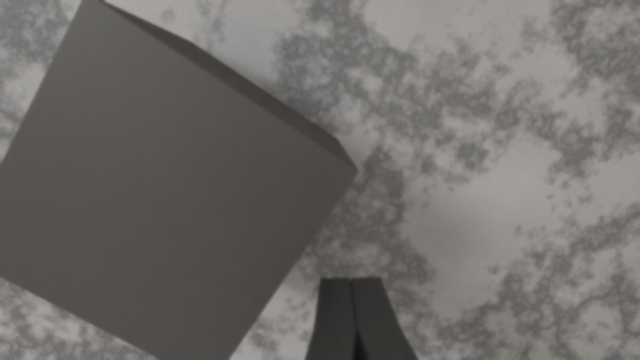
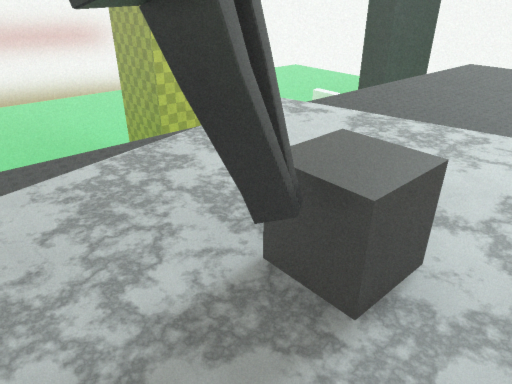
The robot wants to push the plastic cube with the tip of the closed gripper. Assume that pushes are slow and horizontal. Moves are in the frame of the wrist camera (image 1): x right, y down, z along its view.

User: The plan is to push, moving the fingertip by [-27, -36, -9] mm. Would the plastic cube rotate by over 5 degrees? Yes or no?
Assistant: Yes

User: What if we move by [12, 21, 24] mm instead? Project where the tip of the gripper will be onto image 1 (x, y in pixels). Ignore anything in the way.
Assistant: [377, 341]

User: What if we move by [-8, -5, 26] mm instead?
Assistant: [318, 263]
